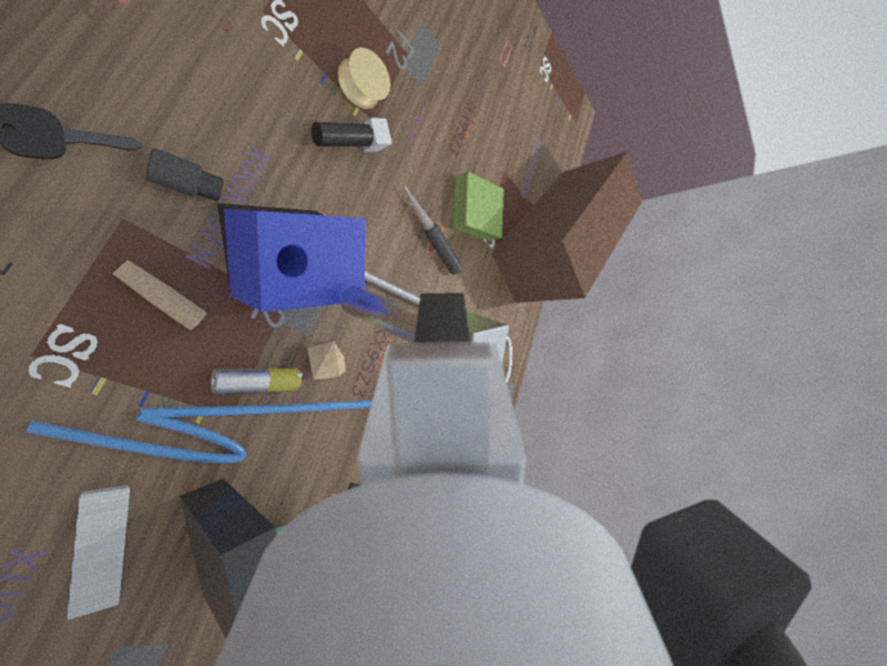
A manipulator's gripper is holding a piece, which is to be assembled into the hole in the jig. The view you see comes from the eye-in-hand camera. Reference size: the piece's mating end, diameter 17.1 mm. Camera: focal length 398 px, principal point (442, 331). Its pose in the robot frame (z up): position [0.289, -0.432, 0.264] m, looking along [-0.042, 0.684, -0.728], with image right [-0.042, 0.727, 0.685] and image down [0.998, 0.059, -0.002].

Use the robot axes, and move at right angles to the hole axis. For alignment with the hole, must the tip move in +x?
no
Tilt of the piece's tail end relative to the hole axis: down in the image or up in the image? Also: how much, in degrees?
down, 3 degrees
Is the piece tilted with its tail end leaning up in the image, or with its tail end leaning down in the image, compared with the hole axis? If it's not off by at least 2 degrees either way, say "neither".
down
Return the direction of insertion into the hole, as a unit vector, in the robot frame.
[-0.23, -0.05, -0.97]
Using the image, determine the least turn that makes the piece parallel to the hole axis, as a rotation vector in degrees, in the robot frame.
[4, -4, -1]
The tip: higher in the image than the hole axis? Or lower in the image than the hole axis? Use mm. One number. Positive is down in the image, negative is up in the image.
10.8
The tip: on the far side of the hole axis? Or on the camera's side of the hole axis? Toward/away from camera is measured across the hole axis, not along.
far side
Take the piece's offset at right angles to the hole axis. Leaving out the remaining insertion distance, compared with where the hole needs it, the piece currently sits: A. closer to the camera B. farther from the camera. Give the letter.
B
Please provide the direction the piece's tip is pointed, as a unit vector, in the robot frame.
[-0.29, -0.11, -0.95]
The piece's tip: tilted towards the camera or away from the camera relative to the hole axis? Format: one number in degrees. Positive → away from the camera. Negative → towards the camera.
-4
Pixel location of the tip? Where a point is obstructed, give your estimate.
(351, 299)
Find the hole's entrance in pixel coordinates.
(293, 261)
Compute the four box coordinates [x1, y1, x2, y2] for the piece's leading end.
[341, 287, 362, 311]
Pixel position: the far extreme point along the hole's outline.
(307, 266)
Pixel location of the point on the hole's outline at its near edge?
(277, 256)
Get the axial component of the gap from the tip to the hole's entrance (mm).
8.1 mm
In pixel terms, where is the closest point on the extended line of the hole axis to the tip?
(300, 263)
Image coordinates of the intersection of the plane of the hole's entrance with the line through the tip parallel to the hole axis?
(344, 297)
